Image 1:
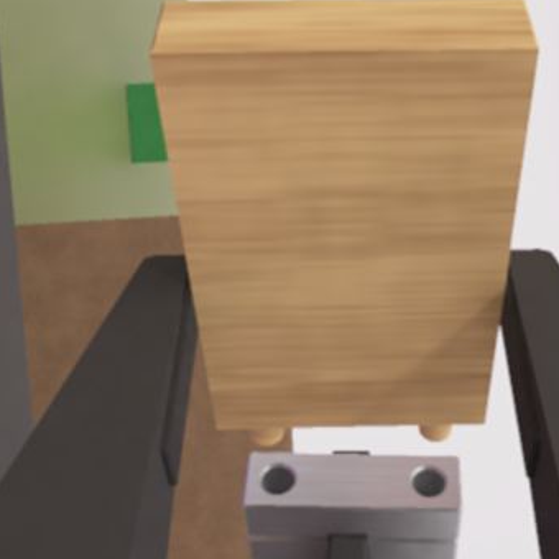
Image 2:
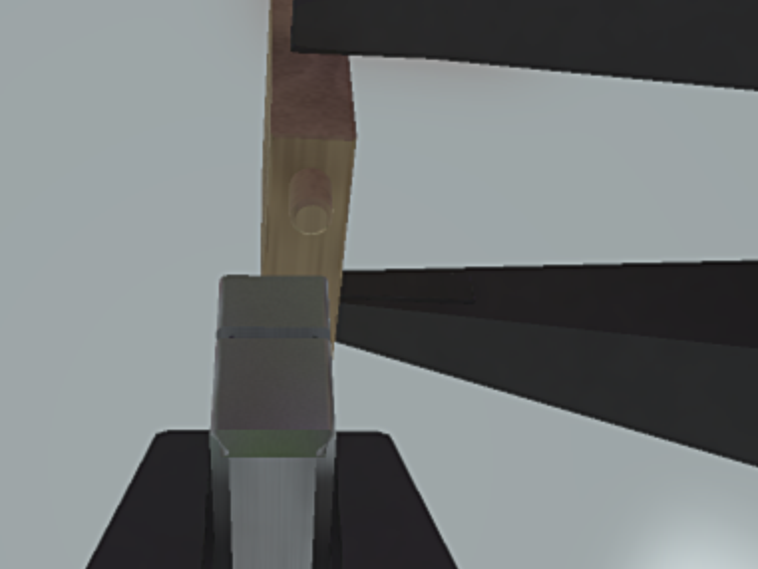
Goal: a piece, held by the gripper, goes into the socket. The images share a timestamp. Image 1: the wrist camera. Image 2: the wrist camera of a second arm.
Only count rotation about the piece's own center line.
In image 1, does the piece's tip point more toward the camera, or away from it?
Away
